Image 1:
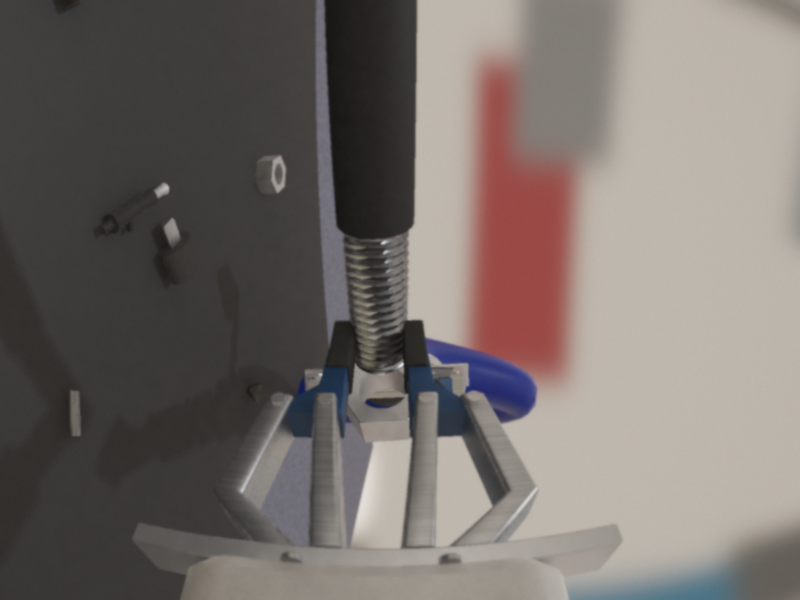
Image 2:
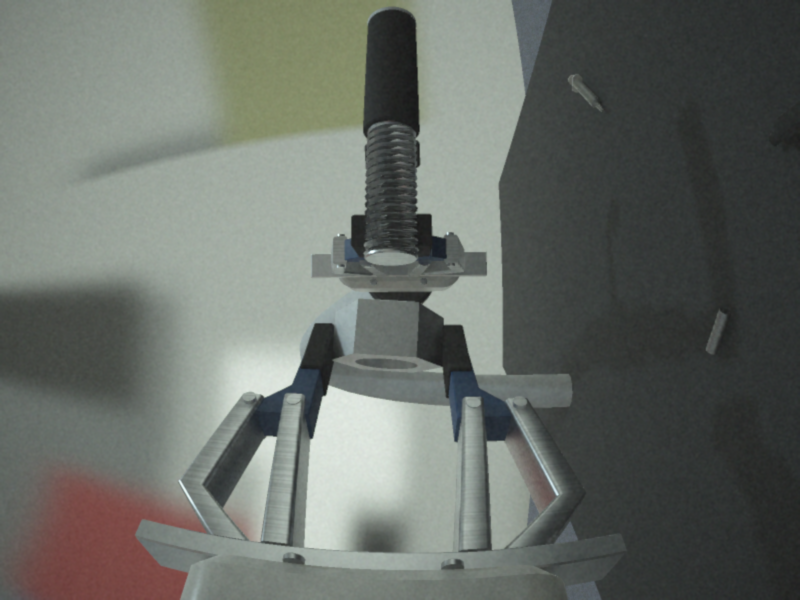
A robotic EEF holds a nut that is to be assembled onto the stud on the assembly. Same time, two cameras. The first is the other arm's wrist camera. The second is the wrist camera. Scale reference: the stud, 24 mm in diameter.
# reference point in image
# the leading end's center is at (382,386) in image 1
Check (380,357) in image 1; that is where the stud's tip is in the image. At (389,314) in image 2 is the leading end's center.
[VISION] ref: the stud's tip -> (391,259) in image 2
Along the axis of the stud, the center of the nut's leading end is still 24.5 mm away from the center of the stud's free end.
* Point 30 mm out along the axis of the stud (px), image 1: (382,402)
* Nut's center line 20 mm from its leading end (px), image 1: (386,408)
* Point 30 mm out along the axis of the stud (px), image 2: (391,329)
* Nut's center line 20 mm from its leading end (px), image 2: (386,363)
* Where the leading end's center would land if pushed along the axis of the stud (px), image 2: (389,256)
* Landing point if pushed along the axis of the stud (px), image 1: (381,349)
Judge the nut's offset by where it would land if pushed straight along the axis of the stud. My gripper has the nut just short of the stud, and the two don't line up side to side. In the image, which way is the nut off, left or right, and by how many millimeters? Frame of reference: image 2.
Left, 0.7 mm
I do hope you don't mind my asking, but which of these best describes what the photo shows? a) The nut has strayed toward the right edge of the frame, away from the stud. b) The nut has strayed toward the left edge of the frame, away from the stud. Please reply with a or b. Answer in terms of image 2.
b
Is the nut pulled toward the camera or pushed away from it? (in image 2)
pulled
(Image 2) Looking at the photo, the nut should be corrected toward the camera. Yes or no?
No
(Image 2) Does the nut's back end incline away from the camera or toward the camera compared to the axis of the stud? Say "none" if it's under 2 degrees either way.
Toward
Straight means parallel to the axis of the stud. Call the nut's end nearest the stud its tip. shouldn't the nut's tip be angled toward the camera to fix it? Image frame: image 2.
yes
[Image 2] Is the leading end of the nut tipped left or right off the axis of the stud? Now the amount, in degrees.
Right, 4 degrees
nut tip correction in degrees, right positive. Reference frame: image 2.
-4
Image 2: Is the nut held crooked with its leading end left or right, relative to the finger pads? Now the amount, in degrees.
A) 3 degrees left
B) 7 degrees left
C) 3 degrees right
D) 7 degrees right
C
